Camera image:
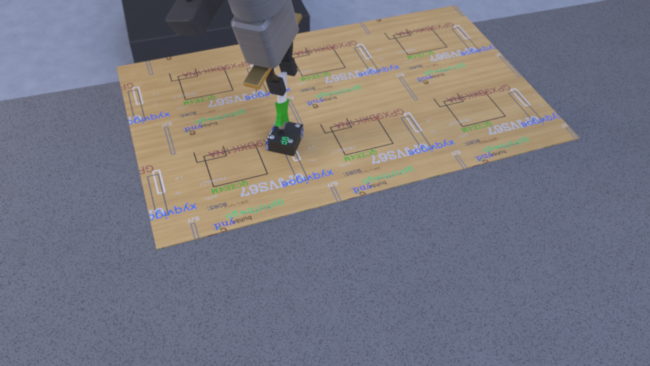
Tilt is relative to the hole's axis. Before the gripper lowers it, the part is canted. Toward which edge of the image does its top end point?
Right

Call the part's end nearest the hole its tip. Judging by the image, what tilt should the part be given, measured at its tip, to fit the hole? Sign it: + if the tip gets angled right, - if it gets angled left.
2°

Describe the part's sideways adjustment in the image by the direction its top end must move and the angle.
Left, 2°

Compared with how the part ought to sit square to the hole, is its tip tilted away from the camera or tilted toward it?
Toward it

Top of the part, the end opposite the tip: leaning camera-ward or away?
Away

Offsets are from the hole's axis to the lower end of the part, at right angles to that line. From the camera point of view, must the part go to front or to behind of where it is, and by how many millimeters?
To front, 3 mm

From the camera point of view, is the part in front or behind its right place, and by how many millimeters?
Behind, 3 mm
